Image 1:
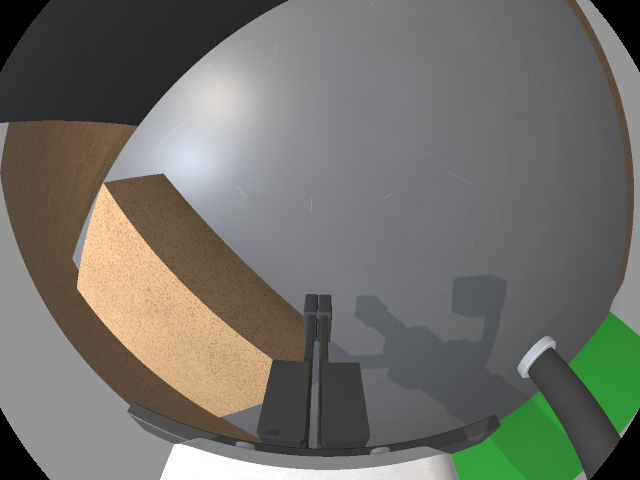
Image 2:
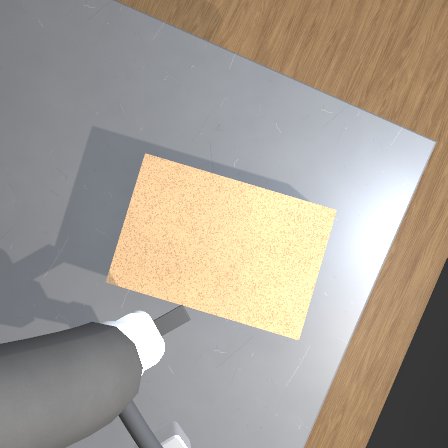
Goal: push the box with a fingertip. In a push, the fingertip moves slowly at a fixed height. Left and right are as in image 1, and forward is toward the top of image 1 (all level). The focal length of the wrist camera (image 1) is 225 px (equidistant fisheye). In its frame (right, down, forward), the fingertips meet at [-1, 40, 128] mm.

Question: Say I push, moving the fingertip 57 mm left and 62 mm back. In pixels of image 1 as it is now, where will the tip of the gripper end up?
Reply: [244, 367]

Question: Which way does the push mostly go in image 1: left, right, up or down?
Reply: left

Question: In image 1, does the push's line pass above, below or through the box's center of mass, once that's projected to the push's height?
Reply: Below it

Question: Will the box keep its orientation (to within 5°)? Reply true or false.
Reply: false
